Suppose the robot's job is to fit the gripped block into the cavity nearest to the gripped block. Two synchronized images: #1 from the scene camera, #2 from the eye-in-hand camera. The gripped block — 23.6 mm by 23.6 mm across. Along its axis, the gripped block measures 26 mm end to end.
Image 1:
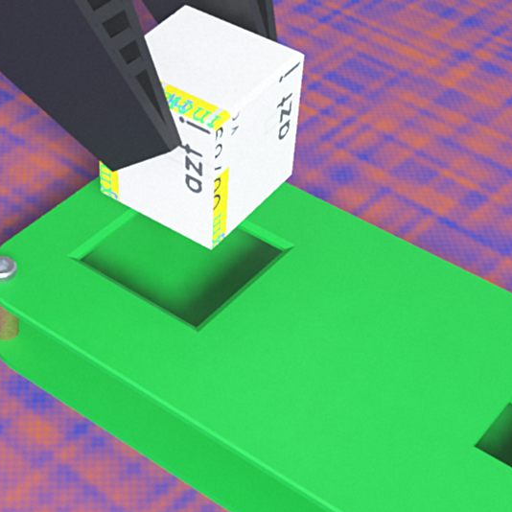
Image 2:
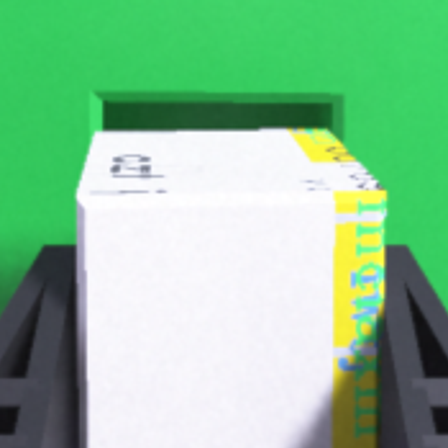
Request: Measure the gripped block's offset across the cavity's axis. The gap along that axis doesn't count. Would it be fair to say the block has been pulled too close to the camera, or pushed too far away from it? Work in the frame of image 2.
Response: pulled

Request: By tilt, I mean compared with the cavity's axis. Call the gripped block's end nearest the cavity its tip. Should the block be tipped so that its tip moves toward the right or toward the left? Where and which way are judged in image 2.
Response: Its tip should move toward the right.

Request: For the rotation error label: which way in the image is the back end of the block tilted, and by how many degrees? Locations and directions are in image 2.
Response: Right, 4°

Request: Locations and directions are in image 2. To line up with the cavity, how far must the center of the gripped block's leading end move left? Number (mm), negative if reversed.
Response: 0

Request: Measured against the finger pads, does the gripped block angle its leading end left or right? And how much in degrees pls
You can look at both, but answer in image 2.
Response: Left, 5°
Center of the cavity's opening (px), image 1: (182, 250)
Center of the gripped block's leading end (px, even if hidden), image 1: (196, 186)
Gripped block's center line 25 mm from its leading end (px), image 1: (199, 64)
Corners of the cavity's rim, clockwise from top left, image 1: (76, 255), (169, 185), (286, 245), (196, 324)
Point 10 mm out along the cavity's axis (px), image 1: (185, 208)
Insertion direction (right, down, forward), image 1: [-0.03, 0.68, 0.73]
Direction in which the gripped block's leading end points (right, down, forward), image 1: [0.02, 0.64, 0.77]
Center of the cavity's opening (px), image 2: (216, 217)
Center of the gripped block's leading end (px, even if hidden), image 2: (211, 243)
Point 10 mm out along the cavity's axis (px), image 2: (215, 243)
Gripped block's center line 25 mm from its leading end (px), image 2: (232, 344)
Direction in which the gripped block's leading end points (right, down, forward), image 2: [-0.08, -0.08, 0.99]
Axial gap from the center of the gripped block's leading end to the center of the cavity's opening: 16 mm
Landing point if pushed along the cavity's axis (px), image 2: (213, 203)
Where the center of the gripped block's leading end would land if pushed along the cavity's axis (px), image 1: (191, 253)

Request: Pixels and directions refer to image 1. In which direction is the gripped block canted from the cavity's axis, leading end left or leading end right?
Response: Right

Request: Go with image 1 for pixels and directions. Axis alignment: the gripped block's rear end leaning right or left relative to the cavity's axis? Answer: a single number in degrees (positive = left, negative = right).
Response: 3
